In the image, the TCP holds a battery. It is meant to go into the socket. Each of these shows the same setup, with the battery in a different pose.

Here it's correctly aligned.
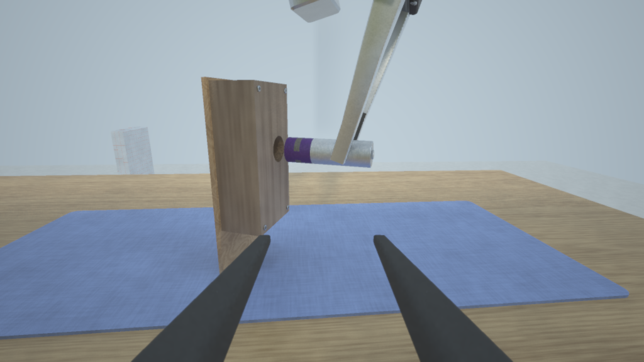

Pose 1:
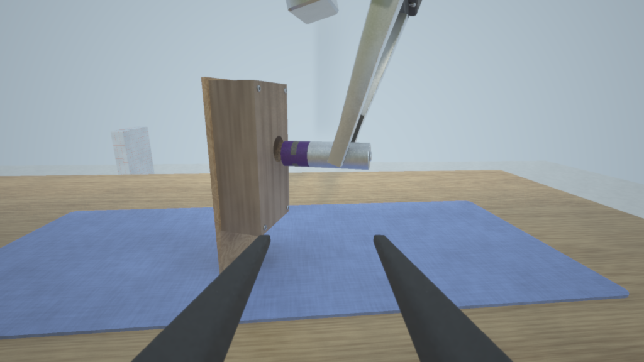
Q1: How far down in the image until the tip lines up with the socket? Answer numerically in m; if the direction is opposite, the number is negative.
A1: -0.003

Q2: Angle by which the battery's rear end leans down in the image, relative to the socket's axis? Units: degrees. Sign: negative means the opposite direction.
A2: -1
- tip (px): (285,153)
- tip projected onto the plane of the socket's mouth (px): (276,152)

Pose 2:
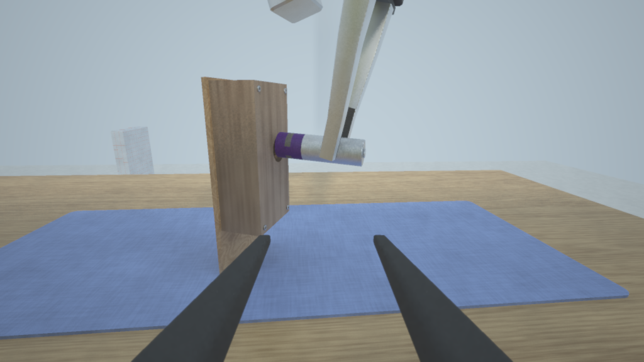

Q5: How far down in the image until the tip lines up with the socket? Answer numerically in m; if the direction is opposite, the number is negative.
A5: 0.004

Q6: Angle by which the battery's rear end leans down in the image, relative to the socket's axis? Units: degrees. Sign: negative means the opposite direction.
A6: 3
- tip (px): (279,144)
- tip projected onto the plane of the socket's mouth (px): (276,144)

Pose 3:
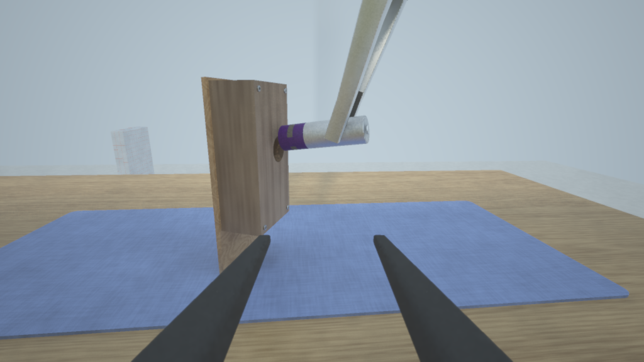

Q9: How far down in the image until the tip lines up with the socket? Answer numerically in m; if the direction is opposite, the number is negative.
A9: 0.009

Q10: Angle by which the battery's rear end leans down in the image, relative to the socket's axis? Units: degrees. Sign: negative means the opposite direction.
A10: -8
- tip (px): (283,138)
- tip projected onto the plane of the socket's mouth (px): (277,137)

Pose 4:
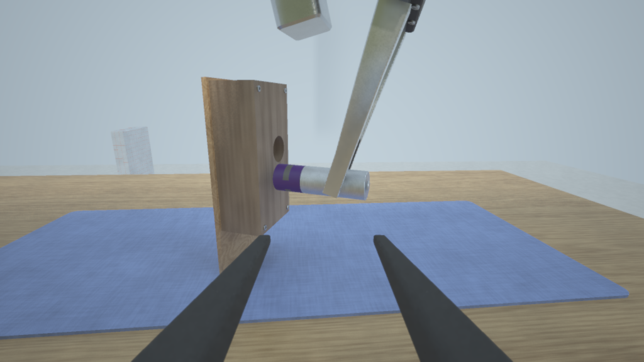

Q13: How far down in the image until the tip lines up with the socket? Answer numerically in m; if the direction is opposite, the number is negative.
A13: -0.023

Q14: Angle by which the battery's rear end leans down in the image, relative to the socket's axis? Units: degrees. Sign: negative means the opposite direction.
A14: 1
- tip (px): (278,176)
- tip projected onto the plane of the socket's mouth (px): (267,175)

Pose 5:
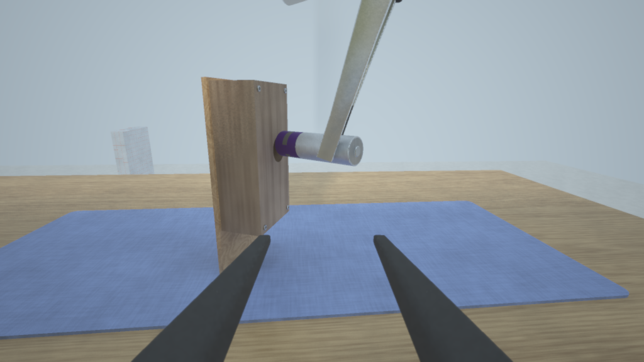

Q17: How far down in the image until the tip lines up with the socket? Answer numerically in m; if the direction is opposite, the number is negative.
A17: 0.005

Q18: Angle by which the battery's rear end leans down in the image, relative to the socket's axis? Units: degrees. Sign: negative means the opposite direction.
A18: 3
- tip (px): (283,143)
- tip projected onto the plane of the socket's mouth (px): (277,143)

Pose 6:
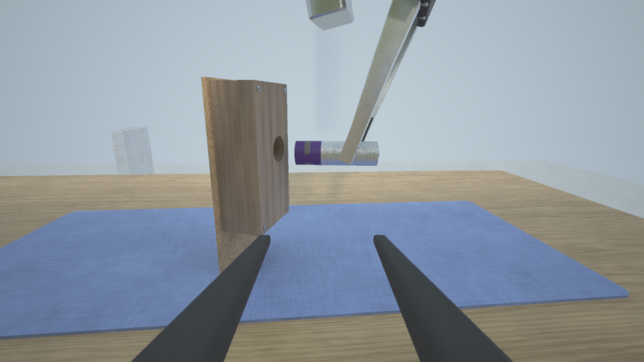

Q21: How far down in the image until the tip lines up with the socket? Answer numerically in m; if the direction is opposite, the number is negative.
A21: -0.002

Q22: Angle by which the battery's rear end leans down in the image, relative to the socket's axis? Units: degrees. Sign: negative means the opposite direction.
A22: -3
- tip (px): (296,152)
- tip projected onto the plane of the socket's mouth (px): (282,151)

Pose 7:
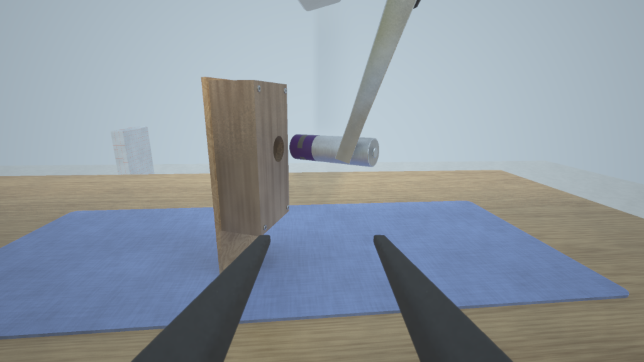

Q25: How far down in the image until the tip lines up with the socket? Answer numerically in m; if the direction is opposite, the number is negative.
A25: 0.003

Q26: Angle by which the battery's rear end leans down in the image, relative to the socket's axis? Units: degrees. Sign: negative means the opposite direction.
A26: 1
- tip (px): (296,146)
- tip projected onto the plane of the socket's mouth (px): (280,145)
